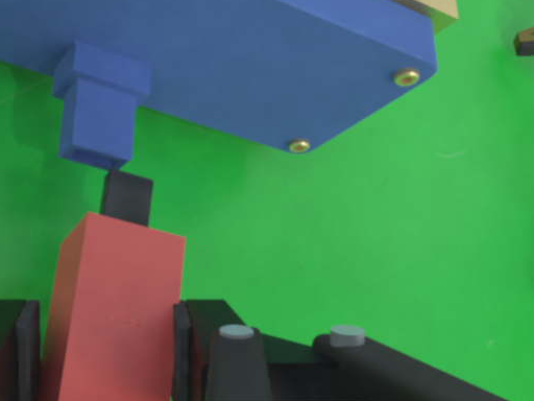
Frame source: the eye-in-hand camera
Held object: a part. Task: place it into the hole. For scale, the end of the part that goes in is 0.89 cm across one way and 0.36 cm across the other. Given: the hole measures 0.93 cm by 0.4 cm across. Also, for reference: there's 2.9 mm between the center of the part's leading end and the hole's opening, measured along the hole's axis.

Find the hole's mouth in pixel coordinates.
(94, 159)

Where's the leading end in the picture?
(129, 177)

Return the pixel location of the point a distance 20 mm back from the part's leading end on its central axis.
(116, 276)

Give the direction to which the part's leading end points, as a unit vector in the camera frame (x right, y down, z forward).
[0.12, -0.89, 0.44]

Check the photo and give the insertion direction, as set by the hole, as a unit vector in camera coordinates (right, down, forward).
[0.06, -0.91, 0.41]

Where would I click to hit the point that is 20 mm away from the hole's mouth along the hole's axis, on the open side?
(85, 258)

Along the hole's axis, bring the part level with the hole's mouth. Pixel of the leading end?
(130, 163)

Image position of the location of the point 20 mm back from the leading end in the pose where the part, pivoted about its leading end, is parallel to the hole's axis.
(122, 277)

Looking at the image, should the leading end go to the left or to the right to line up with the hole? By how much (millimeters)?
6.8 mm left

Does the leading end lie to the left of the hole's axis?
No

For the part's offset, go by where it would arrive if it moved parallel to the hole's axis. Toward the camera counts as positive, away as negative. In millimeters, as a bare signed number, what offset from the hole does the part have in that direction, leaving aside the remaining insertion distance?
-0.7

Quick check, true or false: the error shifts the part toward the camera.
False

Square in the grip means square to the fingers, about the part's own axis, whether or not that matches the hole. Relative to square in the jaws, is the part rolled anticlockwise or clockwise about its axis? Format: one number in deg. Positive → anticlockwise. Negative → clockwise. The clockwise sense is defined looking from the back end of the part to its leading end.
-21

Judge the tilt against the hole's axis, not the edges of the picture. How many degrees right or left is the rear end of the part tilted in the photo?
3° left.

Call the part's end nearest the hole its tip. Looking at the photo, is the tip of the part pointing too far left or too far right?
It's pointing too far right.

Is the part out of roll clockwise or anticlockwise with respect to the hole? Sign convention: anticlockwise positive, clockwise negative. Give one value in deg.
6

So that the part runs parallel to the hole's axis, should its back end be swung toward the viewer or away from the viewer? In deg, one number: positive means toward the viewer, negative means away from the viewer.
-1

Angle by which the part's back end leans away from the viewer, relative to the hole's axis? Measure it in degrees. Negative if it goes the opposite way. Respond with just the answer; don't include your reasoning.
-1

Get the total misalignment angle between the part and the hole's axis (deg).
4
